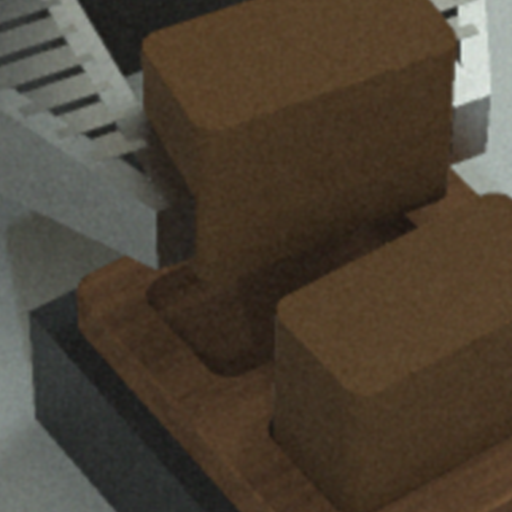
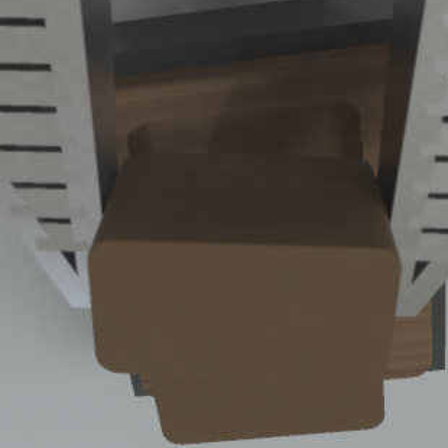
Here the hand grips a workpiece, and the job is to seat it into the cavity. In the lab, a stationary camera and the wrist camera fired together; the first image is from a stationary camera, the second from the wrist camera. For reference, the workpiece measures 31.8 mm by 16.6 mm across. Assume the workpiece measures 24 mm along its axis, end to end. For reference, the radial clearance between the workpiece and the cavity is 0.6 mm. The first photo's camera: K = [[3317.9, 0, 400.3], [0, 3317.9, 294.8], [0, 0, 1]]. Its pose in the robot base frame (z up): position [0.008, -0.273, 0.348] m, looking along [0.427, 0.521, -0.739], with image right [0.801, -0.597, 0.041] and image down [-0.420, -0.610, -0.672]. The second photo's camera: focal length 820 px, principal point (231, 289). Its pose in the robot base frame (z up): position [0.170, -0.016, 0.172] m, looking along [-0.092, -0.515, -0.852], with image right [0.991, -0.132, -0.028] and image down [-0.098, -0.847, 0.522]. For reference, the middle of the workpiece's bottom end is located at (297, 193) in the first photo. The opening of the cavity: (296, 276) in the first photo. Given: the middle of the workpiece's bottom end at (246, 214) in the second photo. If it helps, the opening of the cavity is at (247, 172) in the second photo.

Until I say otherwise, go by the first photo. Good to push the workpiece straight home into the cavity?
No. Turn the workpiece 8 degrees counterclockwise, as seen from its tail end. Then slide it straight in.
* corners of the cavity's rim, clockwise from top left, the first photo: (135, 289), (364, 174), (454, 264), (222, 385)
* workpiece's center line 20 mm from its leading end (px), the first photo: (299, 65)
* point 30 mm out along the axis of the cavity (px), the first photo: (300, 91)
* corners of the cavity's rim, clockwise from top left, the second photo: (123, 126), (360, 98), (366, 215), (146, 238)
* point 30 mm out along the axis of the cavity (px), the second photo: (245, 279)
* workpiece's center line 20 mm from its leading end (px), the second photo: (243, 296)
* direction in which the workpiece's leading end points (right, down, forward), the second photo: [0.03, -0.52, 0.86]
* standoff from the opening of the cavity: 13.9 mm
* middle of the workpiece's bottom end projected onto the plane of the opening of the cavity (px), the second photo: (247, 171)
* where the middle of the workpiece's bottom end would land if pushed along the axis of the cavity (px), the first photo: (295, 276)
